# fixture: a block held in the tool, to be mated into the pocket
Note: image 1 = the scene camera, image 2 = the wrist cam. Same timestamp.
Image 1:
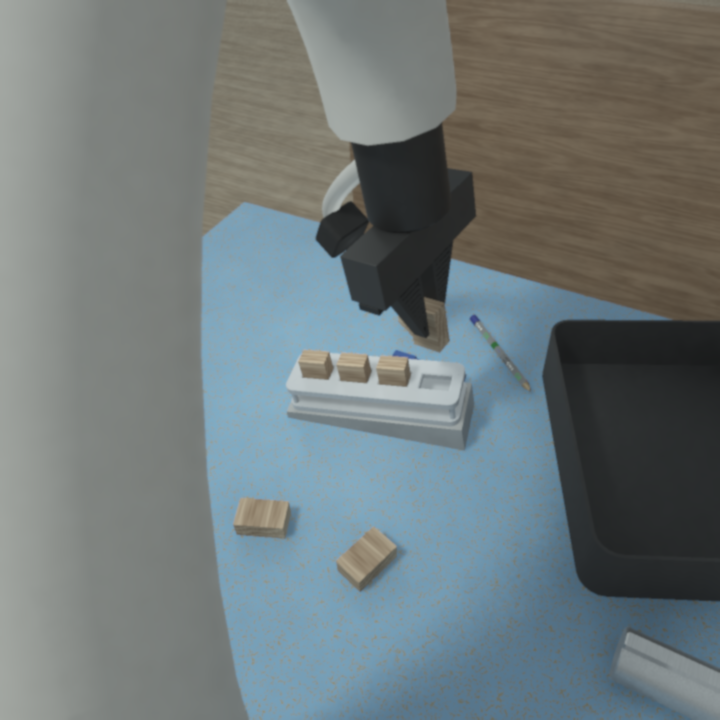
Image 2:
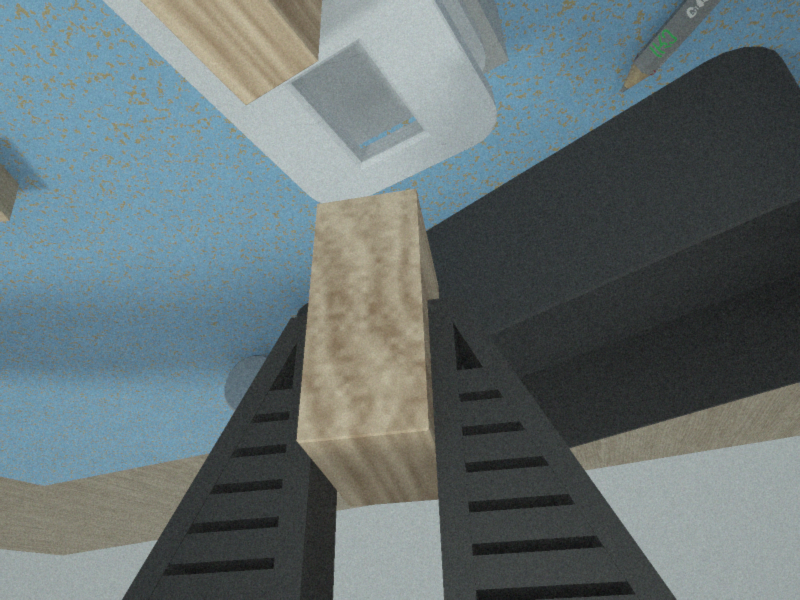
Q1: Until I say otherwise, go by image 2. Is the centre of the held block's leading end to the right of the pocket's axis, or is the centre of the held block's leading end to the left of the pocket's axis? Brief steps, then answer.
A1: Tip at (382, 246), pocket at (360, 111)
Gap along the axis ≈ 39.0 mm
Pushed straight in, it lands at (378, 98)
Its miss has a component of 18.1 px to the right
Scale that way ≈ 4.89 px/mm
Offset = 18.1 / 4.89 = 3.7 mm
Answer: right

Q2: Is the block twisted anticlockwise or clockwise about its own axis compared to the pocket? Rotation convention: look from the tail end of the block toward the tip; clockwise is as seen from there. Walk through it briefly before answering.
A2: Across its tip, its midline runs from (338, 253) to (428, 240)
Matched to the pocket, that would run from (345, 263) to (422, 229)
So it's rolled about 21° clockwise
Answer: clockwise

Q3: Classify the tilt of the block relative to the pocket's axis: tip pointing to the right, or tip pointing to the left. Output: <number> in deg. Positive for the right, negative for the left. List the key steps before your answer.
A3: Tip at (382, 246)
30 mm back along its center line: (383, 411)
If it were straight, that would be at (387, 414)
The difference has a component of 4.3 px to the left
At about 7.29 px/mm, that's 4.3 / 7.29 = 0.6 mm
Its tail end leans asin(0.6 / 30) = 1° that way, so its tip points to the right
Answer: 1

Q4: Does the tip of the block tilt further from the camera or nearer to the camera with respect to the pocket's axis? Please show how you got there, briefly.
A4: If it were straight, the block would be seen about 50° from end-on
It's seen about 48° from end-on
Its tail end leans 50 - 48 = 2° nearer to the camera, so its tip points further from the camera
Answer: further

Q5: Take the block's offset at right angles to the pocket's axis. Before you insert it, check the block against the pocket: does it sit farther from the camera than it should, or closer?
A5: Closer

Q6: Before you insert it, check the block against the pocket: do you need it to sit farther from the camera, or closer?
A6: Farther

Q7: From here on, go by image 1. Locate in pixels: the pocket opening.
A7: (435, 381)

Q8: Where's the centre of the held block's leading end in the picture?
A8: (432, 342)

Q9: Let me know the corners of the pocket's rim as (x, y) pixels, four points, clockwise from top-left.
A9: (422, 373), (452, 375), (448, 390), (418, 387)

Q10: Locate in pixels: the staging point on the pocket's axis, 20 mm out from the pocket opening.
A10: (433, 364)

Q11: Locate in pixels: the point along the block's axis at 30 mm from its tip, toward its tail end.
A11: (427, 313)

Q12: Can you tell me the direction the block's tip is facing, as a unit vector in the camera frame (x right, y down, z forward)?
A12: [0.20, 0.72, 0.67]

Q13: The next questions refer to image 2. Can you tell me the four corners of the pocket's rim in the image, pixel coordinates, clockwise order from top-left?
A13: (290, 86), (358, 44), (424, 133), (361, 165)

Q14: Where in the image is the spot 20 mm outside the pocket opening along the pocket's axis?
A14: (360, 179)

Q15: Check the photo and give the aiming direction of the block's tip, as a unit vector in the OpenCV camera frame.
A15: [-0.02, -0.81, 0.59]

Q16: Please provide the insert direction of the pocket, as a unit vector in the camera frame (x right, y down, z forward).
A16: [-0.03, -0.82, 0.57]

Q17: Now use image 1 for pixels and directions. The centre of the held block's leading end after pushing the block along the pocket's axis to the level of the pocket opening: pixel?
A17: (436, 377)
